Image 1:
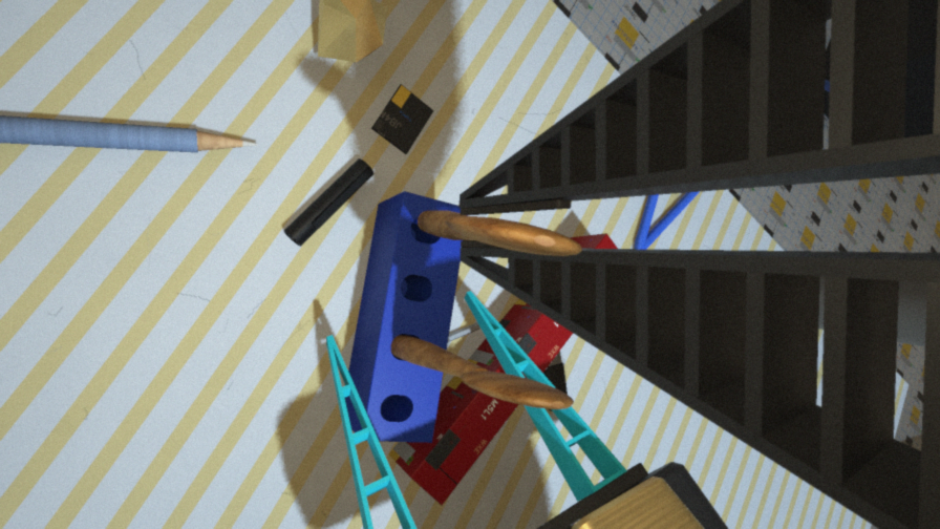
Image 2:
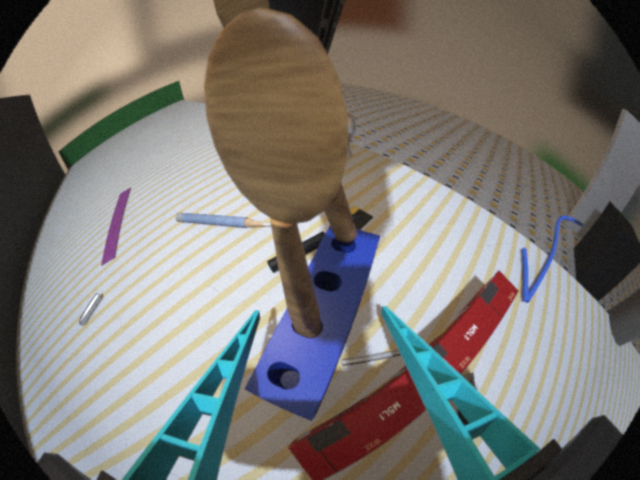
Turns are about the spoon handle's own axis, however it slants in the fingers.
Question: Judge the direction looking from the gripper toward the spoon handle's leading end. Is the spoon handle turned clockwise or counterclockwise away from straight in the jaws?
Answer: clockwise
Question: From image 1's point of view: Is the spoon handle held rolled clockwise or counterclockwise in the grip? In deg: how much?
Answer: clockwise, 12°
